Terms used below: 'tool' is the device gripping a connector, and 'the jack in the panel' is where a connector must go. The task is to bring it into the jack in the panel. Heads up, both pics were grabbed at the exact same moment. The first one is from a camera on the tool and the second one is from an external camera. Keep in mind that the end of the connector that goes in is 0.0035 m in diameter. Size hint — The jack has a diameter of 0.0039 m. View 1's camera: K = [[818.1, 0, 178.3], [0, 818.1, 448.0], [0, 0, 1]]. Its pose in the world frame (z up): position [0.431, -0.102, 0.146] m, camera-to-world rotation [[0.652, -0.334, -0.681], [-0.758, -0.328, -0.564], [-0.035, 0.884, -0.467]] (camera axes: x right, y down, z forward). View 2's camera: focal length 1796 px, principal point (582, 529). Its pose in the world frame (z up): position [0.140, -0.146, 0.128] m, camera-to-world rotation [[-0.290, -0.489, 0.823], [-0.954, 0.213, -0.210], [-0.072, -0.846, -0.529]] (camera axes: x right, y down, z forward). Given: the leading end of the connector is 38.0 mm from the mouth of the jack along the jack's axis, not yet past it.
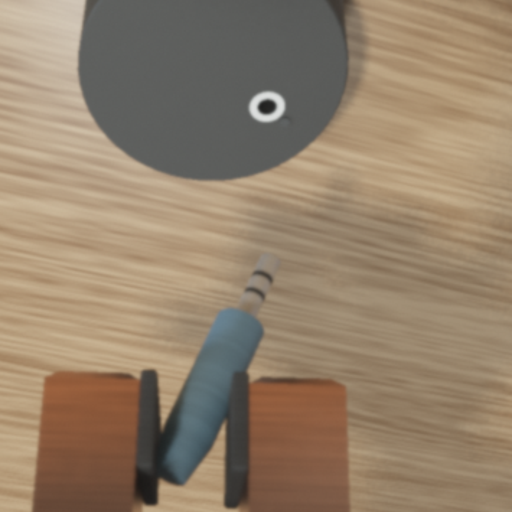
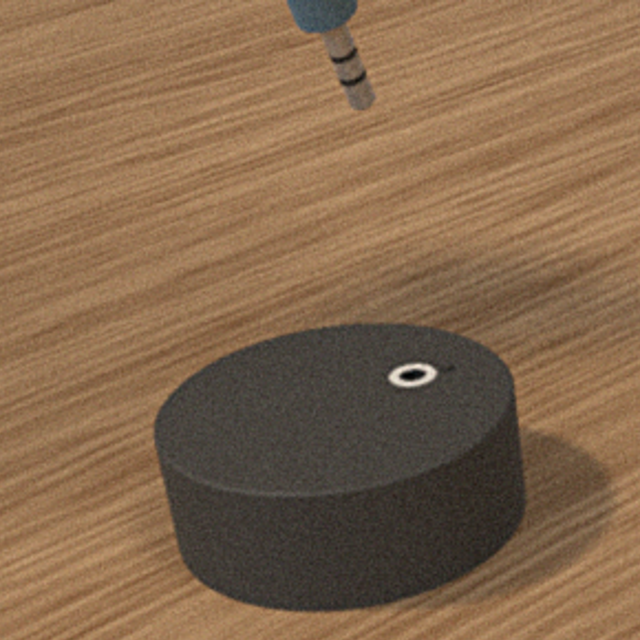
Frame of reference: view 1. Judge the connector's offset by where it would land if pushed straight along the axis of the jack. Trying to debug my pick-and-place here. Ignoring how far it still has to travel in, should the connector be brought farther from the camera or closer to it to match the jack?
Farther
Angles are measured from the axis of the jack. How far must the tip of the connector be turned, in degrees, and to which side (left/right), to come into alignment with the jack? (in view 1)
21 degrees, left
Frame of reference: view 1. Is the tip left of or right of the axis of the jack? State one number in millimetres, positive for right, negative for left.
0
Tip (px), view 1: (271, 258)
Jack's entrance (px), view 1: (267, 106)
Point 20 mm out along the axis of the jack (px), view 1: (268, 185)
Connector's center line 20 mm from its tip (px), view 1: (226, 355)
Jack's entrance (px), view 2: (412, 375)
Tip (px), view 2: (363, 104)
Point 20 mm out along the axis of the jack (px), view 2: (394, 239)
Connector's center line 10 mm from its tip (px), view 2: (337, 39)
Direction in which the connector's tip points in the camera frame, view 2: [0.23, 0.61, 0.76]
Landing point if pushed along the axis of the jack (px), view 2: (401, 372)
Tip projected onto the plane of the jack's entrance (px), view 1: (268, 98)
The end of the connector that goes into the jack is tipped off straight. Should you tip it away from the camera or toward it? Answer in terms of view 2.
toward
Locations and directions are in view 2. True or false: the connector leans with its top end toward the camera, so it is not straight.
True
